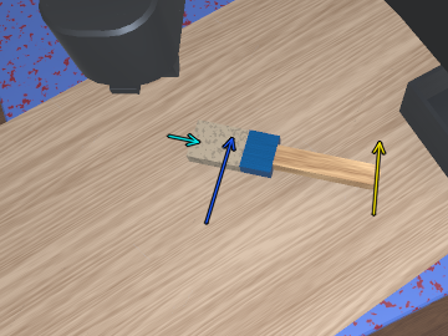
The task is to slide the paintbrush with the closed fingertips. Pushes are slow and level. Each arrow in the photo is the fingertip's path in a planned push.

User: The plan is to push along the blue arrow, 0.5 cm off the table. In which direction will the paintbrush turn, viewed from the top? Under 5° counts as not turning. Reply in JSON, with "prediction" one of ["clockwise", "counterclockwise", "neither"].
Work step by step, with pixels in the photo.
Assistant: The push goes from [206, 222] to [232, 138].
In the photo, it goes mostly up.
The center of mass is at [274, 156].
The push's line passes left of the center of mass.
Pushing up, left of the center of mass, turns it clockwise.
Answer: {"prediction": "clockwise"}
